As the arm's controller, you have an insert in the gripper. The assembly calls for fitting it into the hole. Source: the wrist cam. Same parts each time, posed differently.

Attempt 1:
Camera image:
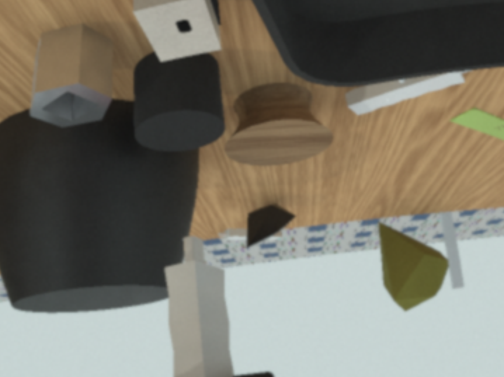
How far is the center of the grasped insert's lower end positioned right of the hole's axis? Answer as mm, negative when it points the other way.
-1.3
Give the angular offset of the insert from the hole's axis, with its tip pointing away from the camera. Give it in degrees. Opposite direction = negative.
3
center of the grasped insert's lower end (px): [193, 239]
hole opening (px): [183, 26]

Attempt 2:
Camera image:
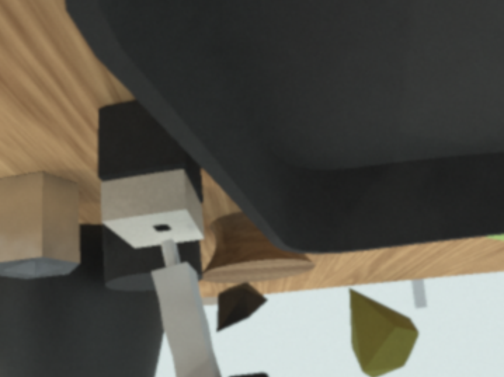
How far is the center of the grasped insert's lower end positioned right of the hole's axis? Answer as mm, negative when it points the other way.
1.1
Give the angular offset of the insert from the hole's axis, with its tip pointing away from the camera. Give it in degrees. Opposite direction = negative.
2
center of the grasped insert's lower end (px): [168, 242]
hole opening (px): [162, 228]

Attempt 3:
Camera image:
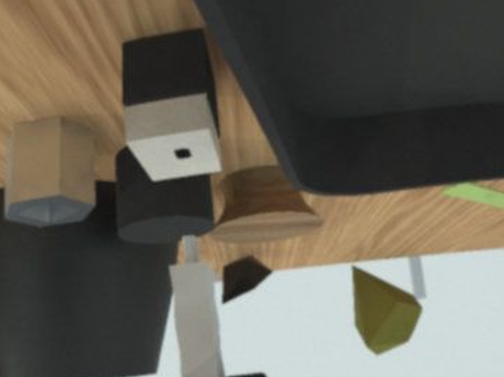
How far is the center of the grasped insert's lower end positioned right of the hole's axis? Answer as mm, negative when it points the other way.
0.0
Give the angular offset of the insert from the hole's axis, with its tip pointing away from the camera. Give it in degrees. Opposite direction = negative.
0
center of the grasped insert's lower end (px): [189, 238]
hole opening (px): [182, 153]

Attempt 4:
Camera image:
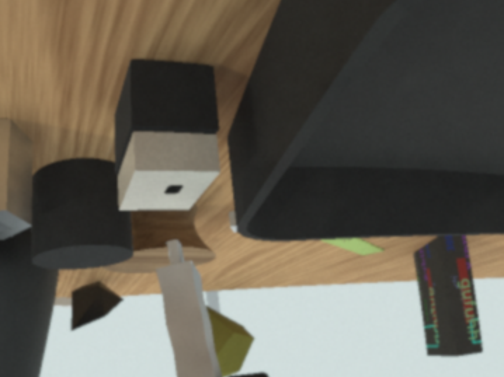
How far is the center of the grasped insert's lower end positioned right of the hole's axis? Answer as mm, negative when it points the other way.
-0.8
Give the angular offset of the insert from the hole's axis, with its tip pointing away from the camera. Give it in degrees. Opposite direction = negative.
6
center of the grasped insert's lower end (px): [173, 243]
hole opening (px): [173, 189]

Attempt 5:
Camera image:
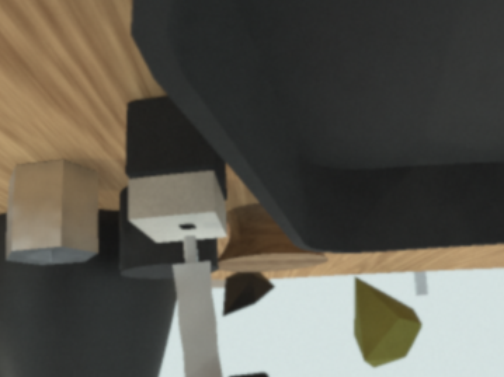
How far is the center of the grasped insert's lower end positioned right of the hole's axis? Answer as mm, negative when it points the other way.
0.3
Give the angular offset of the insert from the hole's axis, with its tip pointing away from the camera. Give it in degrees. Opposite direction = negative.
2
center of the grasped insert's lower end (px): [189, 238]
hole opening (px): [187, 226]

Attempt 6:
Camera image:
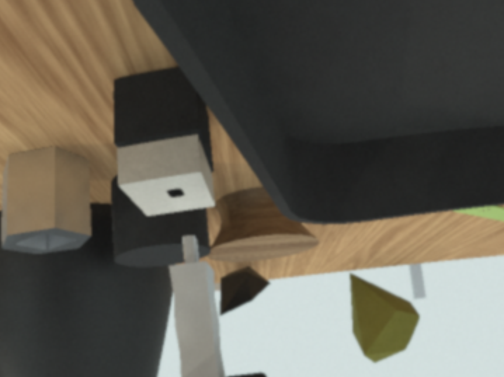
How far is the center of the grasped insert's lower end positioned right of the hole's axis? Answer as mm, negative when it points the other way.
2.0
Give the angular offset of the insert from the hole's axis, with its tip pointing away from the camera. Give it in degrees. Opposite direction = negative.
0
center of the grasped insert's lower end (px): [189, 238]
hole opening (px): [175, 193]
